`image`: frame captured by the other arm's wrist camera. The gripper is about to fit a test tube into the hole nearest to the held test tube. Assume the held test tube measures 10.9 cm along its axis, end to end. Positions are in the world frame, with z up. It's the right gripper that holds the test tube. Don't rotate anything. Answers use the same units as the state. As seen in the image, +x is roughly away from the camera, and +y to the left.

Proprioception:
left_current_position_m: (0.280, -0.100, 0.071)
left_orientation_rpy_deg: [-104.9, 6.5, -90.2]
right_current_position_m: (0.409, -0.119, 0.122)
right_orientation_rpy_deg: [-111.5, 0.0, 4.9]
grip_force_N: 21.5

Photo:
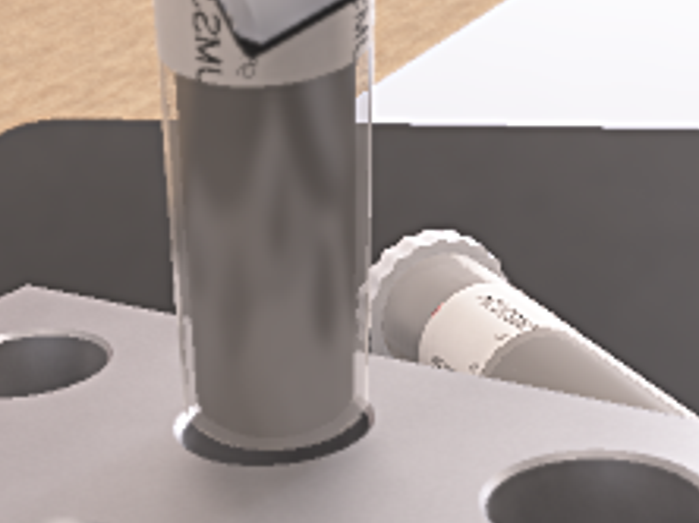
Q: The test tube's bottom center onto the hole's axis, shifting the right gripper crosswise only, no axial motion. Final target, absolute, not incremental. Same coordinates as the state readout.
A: (0.411, -0.119, 0.122)
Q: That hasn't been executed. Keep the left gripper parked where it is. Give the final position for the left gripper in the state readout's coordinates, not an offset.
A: (0.280, -0.100, 0.071)
